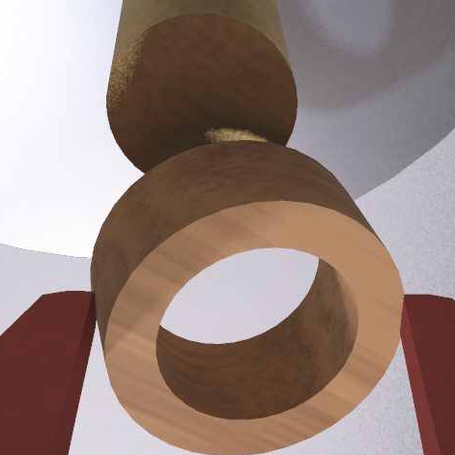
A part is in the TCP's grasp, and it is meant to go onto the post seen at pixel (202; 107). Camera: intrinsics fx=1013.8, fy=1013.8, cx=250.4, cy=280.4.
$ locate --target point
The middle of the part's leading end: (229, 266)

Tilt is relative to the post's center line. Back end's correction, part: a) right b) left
b
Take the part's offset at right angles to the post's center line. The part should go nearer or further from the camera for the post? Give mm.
Nearer, 22 mm.
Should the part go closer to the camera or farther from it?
Closer
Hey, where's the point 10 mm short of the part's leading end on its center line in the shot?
(245, 305)
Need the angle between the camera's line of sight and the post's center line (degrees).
23
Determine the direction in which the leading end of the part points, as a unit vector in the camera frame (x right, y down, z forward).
[-0.23, -0.52, 0.82]
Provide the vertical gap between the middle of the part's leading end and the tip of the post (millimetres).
5
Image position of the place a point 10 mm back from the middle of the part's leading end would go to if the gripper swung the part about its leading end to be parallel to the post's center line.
(231, 307)
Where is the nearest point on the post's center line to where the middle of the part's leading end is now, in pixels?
(202, 121)
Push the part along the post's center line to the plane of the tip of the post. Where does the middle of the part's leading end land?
(228, 249)
